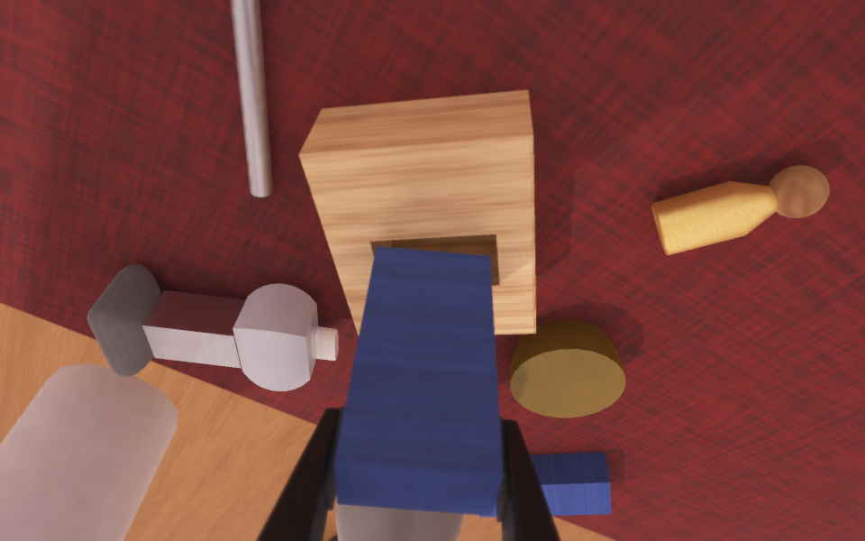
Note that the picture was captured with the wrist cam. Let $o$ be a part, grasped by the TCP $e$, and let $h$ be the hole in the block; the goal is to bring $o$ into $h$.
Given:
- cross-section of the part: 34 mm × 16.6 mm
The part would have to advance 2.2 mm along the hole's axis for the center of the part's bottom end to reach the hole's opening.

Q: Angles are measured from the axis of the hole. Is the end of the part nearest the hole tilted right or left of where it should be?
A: left
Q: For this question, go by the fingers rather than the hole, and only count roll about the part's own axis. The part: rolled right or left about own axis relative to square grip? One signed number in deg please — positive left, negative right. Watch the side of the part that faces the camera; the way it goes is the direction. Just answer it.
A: -1
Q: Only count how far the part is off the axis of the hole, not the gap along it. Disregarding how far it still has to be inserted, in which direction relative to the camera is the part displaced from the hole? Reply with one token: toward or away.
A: away
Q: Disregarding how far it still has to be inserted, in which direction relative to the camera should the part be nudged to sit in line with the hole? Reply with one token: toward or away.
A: toward
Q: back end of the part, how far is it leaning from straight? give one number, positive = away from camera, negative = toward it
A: -2°
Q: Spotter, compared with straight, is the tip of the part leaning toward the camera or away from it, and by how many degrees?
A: Away from the camera, 2°
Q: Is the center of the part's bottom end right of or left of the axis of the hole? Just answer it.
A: Left
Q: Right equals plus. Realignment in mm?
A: 1 mm
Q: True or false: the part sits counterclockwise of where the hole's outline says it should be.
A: False.
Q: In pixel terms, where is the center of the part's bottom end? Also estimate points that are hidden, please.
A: [431, 272]
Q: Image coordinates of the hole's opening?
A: [436, 263]
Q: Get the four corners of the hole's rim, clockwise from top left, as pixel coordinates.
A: [369, 241], [496, 234], [499, 285], [382, 290]
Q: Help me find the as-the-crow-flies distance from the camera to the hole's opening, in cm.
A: 17.1 cm
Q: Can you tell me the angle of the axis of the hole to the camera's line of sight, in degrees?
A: 41
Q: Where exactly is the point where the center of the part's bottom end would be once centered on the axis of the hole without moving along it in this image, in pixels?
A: [435, 268]
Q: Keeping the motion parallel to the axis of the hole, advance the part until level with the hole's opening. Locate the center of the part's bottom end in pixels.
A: [431, 267]
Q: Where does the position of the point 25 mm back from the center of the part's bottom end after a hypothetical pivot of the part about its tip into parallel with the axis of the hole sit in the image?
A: [423, 333]
